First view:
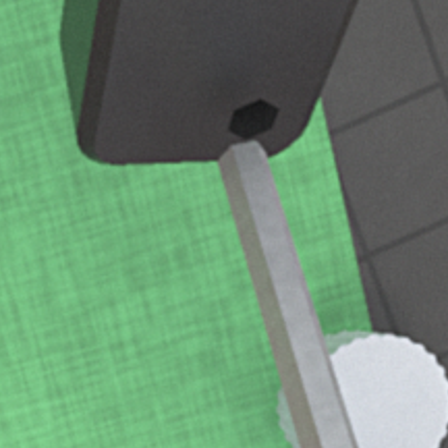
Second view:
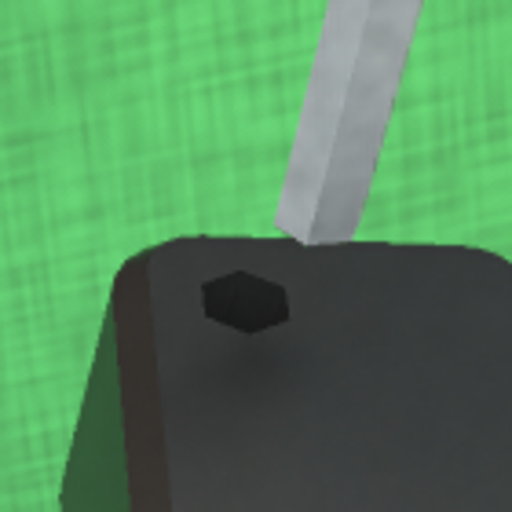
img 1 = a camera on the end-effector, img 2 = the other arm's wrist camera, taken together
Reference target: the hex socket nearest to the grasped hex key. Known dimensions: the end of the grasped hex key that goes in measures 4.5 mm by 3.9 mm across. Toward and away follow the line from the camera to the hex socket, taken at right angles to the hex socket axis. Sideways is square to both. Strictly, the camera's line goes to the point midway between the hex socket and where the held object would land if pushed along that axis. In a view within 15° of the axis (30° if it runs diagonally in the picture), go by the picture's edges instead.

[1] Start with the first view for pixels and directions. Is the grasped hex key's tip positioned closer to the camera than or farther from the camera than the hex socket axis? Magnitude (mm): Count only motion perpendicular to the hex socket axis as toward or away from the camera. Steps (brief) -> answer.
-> The first view: tip at [240, 155], hex socket at [253, 119]
The second view: tip at [316, 225], hex socket at [245, 302]
Let g be the gap along the axis, d the offset away from the first view's camera, and s the offset to the right in the first view
s ≈ -1.9 mm
In the first view it looks 2.6 mm out along the axis: 0.72 g + 0.7 d + 0.01 s = 2.6
In the second view it looks 2.2 mm across the axis (right is positive): -0.68 d - 0.74 s = 2.2
Solving: g = 4.8 mm, d = -1.2 mm
So: 1.2 mm closer

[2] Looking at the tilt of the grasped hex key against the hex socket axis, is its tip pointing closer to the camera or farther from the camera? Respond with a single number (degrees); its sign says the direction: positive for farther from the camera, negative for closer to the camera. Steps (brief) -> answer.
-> Tip at [240, 155]
20 mm back along its center line: [295, 337]
If it were straight, that would be at [288, 327]
The difference has a component of 12.2 px farther from the camera
At about 6.58 px/mm, that's 12.2 / 6.58 = 1.9 mm
Its rear end leans asin(1.9 / 20) = 5° that way, so its tip points closer to the camera
So: -5

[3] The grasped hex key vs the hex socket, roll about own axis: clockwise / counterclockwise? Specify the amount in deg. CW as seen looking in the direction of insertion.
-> 22° clockwise

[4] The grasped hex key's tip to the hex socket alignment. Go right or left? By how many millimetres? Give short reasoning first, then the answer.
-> Tip at [240, 155], hex socket at [253, 119]
Gap along the axis ≈ 4.7 mm
Pushed straight in, it lands at [230, 119]
Its miss has a component of 21.6 px left
Scale that way ≈ 11.26 px/mm
Offset = 21.6 / 11.26 = 1.9 mm
So: 1.9 mm right
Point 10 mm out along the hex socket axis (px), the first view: [275, 197]
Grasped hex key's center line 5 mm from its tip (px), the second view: [342, 128]
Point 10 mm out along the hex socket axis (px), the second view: [304, 124]
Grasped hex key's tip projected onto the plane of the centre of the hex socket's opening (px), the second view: [288, 305]

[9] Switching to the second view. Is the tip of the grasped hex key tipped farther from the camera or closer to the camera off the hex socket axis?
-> Closer

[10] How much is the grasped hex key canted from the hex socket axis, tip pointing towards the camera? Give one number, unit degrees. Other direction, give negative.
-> 3
